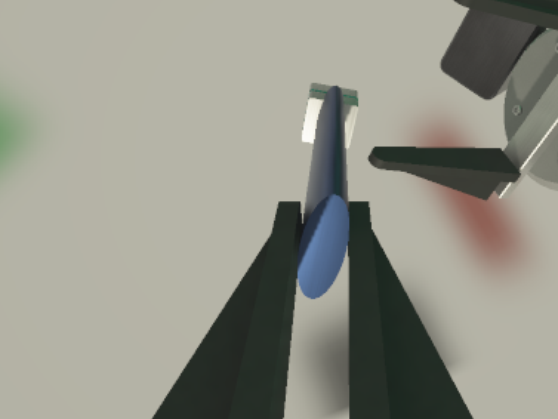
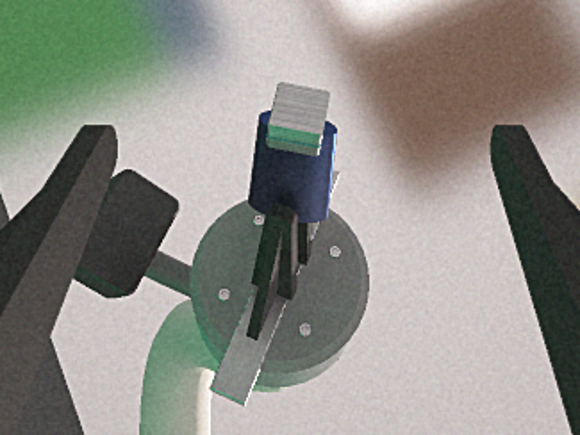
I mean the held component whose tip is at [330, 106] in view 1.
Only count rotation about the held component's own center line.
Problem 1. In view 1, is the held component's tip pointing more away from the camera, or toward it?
Away
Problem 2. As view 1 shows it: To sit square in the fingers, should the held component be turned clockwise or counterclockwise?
Counterclockwise
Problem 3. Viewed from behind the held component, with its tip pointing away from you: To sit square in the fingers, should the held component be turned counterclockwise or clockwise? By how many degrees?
11.5° counterclockwise
